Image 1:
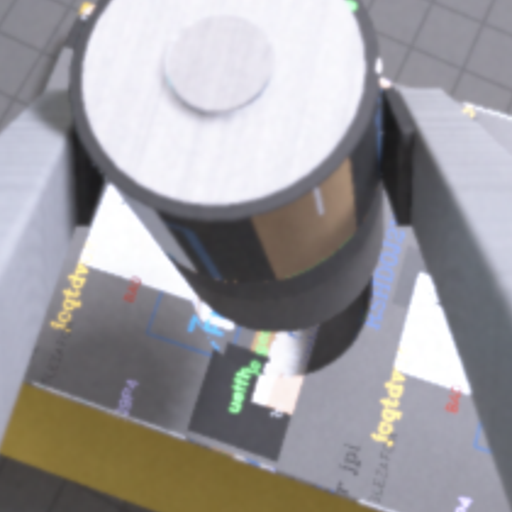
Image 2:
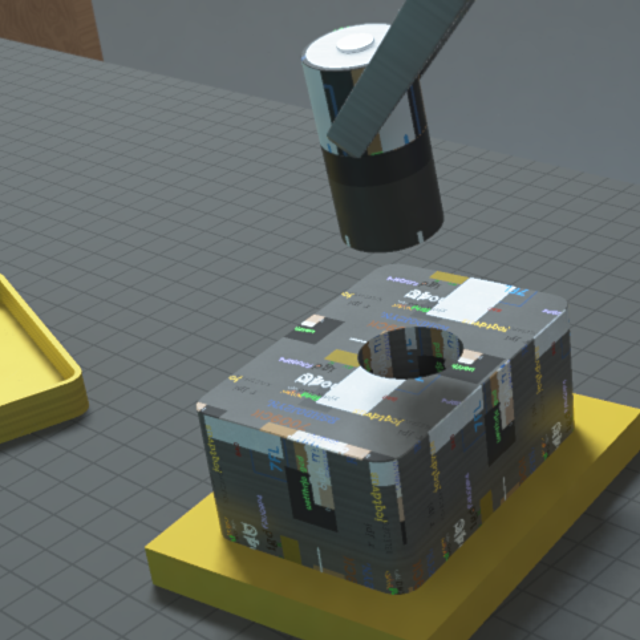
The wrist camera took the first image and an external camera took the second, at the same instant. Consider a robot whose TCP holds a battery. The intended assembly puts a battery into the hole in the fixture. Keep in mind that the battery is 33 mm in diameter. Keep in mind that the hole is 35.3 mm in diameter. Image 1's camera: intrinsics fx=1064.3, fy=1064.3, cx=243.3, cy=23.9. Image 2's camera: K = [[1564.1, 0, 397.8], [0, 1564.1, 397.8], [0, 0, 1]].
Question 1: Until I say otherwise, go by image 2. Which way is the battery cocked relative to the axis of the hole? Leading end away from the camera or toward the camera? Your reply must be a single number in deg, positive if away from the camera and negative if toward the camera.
4.3
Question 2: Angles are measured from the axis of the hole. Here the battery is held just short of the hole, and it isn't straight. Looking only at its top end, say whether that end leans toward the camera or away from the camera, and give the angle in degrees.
Toward the camera, 4.3°
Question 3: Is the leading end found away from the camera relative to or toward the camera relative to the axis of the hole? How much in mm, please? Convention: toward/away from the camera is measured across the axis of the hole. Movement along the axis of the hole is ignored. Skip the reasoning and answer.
toward, 1 mm
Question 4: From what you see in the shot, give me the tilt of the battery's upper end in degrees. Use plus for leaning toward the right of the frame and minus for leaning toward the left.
-4.4°
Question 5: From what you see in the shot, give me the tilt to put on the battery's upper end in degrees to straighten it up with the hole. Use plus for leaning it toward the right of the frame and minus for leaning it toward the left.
4.4°
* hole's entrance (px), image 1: [282, 282]
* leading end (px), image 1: [277, 225]
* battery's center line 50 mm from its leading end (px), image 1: [235, 105]
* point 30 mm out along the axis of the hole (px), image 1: [282, 251]
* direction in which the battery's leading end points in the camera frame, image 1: [0.12, 0.44, 0.89]
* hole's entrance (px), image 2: [410, 352]
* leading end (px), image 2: [392, 226]
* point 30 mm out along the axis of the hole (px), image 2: [401, 270]
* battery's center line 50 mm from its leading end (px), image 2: [362, 80]
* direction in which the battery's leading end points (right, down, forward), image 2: [0.17, 0.80, 0.57]
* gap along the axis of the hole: 46 mm
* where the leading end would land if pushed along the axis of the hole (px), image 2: [406, 353]
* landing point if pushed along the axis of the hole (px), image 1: [277, 277]
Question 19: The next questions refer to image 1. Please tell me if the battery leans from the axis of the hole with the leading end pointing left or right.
right
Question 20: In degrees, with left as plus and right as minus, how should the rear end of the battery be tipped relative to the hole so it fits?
-5.5°
